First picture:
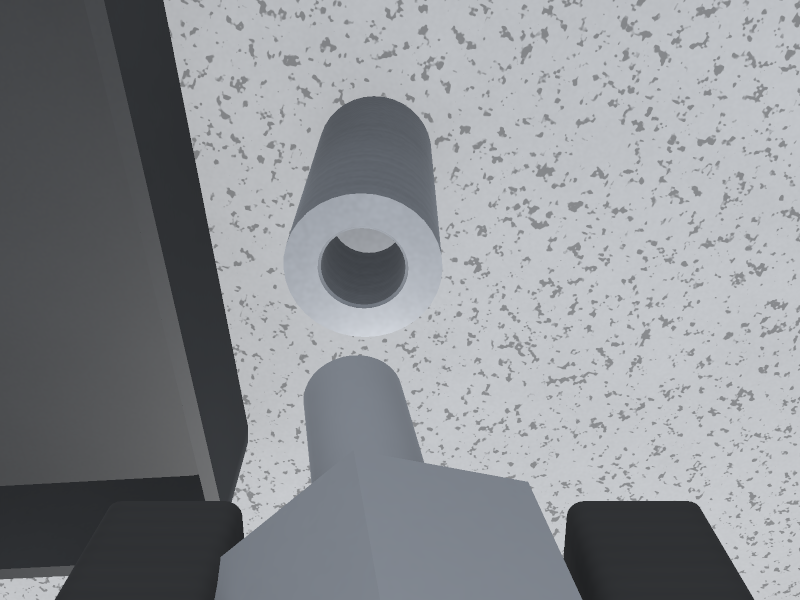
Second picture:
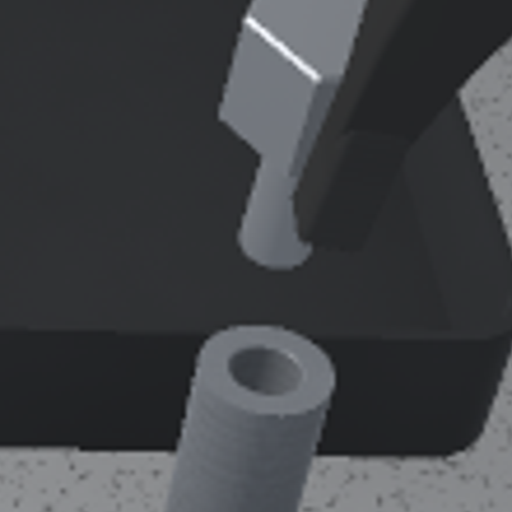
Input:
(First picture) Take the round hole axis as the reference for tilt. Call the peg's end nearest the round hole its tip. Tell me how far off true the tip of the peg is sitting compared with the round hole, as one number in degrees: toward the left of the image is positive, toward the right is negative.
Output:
9°

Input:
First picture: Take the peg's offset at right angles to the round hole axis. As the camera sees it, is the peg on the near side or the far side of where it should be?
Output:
the far side

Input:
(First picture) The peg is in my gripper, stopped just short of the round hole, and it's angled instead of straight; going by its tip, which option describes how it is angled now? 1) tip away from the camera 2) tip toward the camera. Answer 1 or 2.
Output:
1

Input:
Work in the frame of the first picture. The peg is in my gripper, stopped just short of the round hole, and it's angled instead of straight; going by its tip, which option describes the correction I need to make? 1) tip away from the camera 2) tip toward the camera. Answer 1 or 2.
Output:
2
